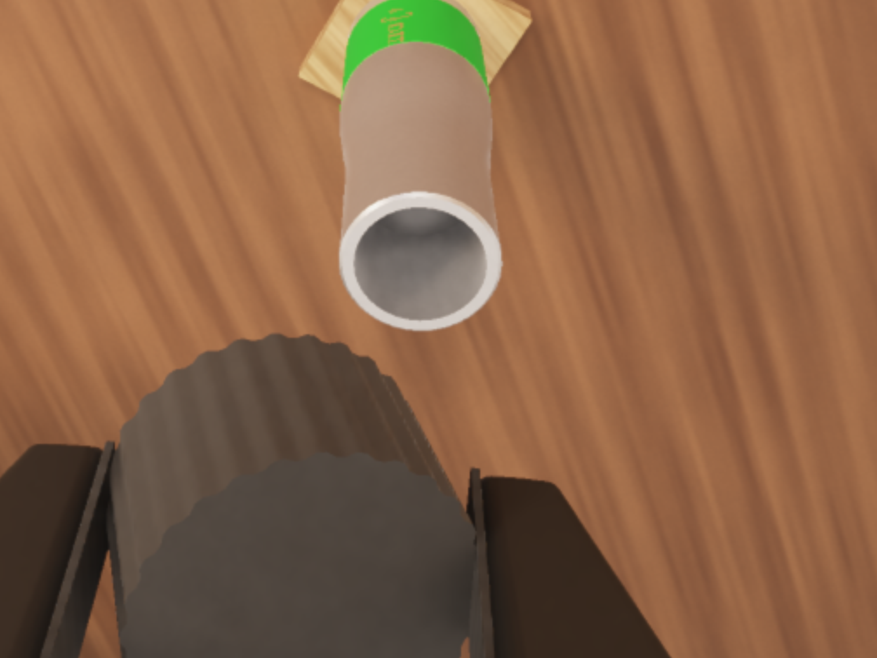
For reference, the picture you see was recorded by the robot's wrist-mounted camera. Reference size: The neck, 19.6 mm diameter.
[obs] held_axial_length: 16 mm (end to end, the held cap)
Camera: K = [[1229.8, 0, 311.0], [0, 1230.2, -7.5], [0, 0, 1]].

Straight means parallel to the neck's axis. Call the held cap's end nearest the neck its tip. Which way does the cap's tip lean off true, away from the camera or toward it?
Away
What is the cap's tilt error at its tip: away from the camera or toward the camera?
The tip is off by 5.9° away from the camera.
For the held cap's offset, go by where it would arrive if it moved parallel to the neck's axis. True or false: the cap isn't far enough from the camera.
True
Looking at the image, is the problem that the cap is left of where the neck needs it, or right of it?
It's left of it.
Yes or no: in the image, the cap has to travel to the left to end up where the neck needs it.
No
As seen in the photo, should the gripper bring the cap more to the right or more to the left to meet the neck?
It should bring it more to the right.
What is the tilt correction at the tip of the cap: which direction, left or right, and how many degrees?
Right, 17.0°
